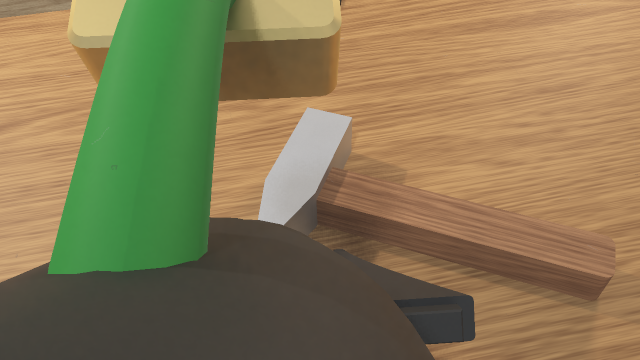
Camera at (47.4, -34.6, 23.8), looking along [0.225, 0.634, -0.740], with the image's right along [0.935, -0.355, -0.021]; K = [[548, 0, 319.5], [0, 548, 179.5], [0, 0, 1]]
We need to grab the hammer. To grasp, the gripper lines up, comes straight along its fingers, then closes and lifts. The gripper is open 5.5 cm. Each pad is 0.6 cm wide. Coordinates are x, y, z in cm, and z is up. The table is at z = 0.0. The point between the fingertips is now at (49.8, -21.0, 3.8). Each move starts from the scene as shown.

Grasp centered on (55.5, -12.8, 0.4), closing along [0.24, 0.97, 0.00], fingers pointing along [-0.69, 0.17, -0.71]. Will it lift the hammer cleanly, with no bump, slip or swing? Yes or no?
No

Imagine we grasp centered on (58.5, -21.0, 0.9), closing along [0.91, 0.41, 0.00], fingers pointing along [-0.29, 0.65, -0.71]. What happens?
A finger hits the hammer on the way in.
